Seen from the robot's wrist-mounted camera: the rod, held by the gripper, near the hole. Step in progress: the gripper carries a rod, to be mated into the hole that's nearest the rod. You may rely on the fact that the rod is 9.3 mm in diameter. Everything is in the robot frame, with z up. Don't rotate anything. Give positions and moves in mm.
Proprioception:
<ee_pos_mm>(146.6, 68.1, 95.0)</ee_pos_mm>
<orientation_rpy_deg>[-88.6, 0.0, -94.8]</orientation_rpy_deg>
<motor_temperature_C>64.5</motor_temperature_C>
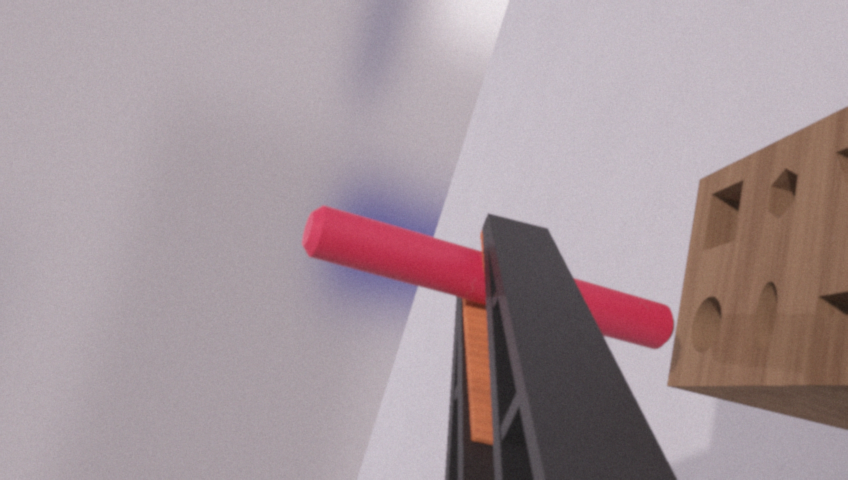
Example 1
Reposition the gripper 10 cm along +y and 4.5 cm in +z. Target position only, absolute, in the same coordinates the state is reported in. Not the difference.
(146.6, 168.1, 140.0)
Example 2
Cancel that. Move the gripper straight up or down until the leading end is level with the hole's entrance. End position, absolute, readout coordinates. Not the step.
(146.6, 68.1, 87.7)
